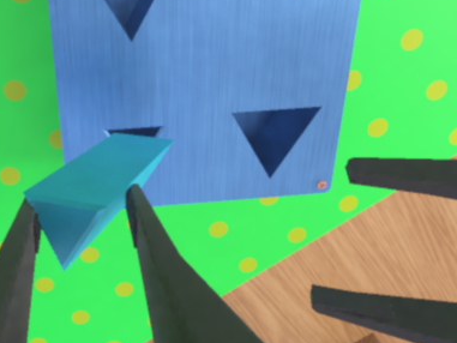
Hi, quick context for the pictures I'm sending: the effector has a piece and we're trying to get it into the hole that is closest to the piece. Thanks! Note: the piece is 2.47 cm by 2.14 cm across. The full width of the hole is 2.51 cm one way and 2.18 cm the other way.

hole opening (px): (134, 144)
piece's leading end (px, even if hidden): (143, 152)
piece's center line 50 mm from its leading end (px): (96, 195)
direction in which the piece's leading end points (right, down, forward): [0.35, -0.23, 0.91]
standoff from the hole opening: 31 mm
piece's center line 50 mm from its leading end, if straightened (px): (164, 226)
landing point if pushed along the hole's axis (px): (135, 121)
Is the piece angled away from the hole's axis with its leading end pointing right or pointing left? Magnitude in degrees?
right, 21 degrees
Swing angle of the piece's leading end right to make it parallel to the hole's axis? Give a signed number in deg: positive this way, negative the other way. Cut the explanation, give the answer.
-21
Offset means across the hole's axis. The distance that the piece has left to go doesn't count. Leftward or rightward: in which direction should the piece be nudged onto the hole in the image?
Leftward
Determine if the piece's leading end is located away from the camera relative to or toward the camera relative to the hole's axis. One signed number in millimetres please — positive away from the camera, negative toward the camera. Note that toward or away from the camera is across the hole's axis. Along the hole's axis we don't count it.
-11
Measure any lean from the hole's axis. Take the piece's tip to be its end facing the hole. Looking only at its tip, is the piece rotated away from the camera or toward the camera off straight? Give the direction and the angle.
Away from the camera, 17°
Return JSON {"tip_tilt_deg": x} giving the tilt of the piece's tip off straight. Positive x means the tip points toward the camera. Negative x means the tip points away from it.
{"tip_tilt_deg": -17}
